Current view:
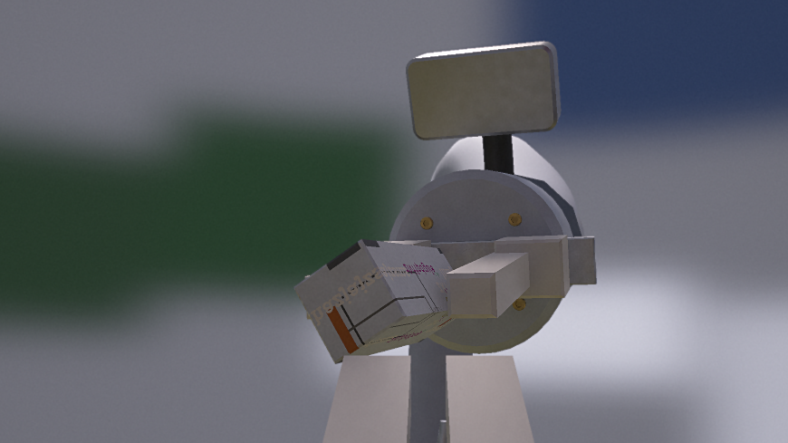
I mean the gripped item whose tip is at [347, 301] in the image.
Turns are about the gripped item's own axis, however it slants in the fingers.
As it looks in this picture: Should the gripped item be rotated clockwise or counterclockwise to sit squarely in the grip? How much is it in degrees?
clockwise, 31.4°
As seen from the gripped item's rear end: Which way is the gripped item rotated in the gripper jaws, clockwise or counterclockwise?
clockwise
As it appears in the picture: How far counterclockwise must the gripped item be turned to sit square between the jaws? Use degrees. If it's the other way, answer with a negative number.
-31.4
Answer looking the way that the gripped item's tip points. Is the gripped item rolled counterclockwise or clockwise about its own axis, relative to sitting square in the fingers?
clockwise
